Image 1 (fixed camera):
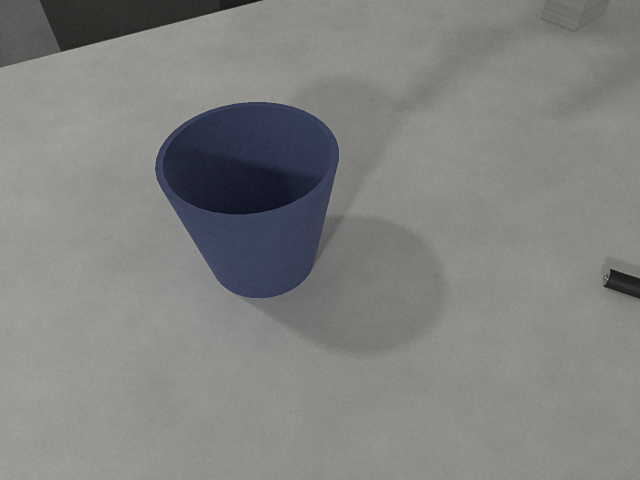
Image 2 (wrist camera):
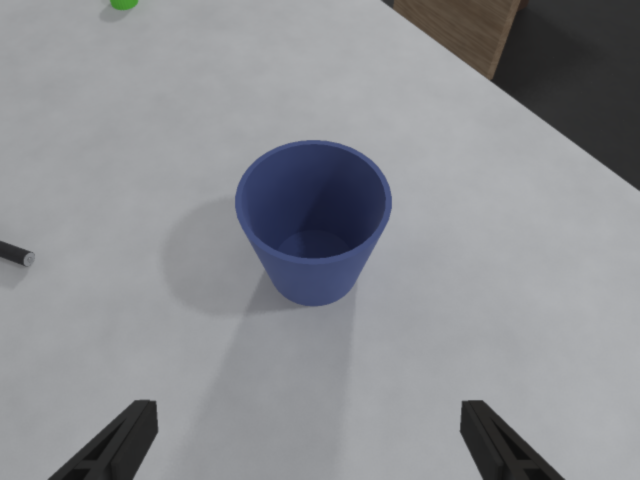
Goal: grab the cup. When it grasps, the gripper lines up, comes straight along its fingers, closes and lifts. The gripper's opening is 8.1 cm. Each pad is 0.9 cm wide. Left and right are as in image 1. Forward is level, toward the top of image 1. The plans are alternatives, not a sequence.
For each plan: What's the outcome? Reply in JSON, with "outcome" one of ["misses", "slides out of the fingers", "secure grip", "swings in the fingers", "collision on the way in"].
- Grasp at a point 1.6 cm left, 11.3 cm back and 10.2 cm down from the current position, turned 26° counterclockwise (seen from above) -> {"outcome": "collision on the way in"}
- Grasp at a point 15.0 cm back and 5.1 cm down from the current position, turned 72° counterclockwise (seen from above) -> {"outcome": "misses"}
